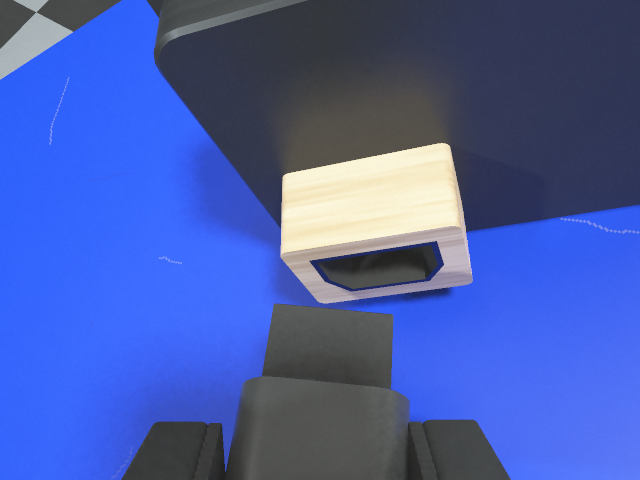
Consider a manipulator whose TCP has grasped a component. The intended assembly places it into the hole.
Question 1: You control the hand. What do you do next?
Tilt the component's tail end 6° right and 8° farther from the camera, pivoting on its tip. Twist it 18° counterclockwise, as seen from its tail end. Shift the component 9 mm right. Then push it straight in.
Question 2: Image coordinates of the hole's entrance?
(380, 269)
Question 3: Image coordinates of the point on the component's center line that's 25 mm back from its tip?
(318, 469)
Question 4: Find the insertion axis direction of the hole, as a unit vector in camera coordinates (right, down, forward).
[-0.01, -0.89, 0.46]
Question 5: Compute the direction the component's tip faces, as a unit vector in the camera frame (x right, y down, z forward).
[0.10, -0.82, 0.56]
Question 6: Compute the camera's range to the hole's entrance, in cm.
11.1 cm
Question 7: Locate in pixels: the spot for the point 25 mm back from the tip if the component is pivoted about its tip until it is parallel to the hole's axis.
(335, 474)
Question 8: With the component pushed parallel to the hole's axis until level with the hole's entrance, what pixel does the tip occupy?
(331, 271)
